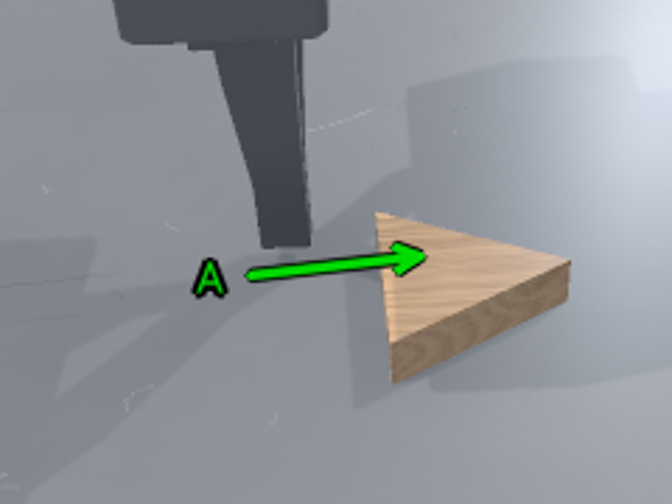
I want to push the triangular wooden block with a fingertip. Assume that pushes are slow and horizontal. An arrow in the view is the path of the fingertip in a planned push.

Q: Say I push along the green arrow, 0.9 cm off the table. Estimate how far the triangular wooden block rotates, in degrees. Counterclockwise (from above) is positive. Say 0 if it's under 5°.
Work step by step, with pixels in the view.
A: The push goes from [250, 275] to [419, 256].
In the view, it goes mostly right.
The center of mass is at [445, 289]. Projected to the push's height, it's at [445, 282].
The push's line passes above the center of mass.
Pushing right, above the center of mass, turns it clockwise.
Answer: -22
